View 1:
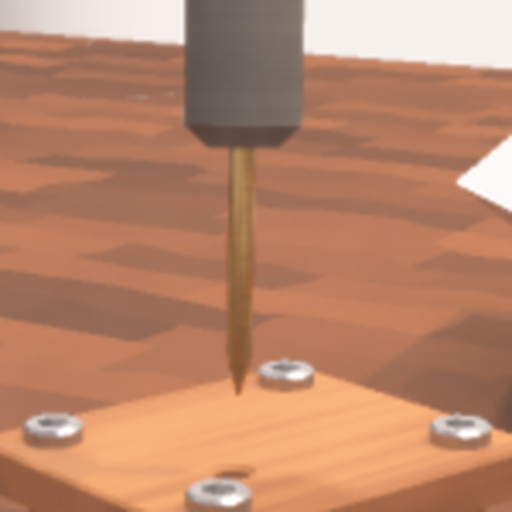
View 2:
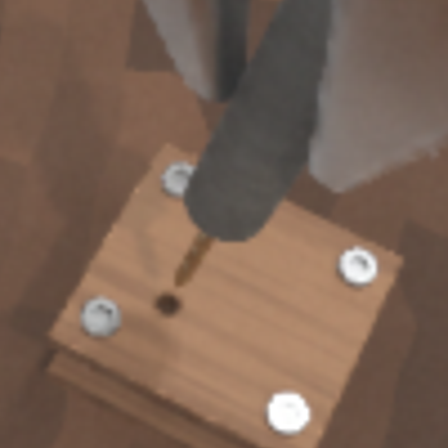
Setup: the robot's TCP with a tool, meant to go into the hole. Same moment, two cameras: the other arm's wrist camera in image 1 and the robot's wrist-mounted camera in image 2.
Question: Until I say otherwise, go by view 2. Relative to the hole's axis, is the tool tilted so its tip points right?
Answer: No
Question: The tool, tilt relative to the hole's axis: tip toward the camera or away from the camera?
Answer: Toward
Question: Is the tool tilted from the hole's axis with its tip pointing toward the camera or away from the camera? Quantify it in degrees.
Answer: Toward, 4 degrees
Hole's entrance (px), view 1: (231, 471)
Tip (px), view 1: (238, 396)
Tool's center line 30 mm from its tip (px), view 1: (243, 57)
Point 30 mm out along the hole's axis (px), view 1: (228, 141)
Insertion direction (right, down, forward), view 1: [0.02, 0.97, 0.25]
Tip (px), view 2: (176, 287)
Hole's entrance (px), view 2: (167, 302)
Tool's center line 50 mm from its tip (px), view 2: (300, 78)
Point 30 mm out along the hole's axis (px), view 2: (191, 207)
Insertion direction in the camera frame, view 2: [-0.07, 0.44, 0.90]
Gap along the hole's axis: 7 mm
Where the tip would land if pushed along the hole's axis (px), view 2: (171, 306)
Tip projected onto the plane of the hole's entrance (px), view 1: (239, 470)
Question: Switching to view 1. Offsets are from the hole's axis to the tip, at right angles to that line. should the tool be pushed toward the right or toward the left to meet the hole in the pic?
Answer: toward the left
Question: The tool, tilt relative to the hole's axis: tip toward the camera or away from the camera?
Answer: Toward
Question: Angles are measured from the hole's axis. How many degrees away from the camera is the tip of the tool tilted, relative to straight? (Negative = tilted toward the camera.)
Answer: -9°
